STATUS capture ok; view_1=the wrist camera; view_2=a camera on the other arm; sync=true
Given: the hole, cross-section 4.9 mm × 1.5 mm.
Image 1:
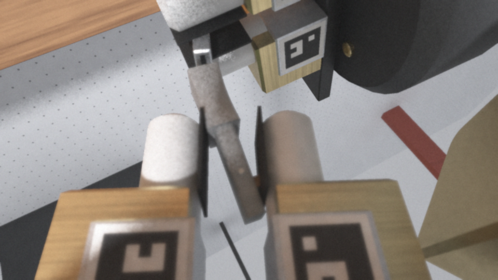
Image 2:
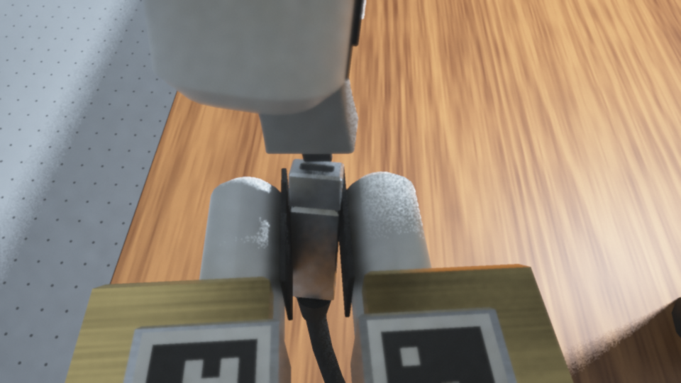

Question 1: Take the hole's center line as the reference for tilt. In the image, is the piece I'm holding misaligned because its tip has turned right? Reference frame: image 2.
Yes
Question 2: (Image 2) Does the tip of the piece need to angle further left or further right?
Further left
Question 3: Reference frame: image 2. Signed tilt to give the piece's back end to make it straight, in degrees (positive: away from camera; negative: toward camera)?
+12°
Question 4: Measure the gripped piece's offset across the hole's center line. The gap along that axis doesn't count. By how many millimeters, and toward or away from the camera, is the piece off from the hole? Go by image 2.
1.3 mm away from the camera.
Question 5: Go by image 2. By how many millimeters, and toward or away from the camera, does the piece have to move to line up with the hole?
1.3 mm toward the camera.
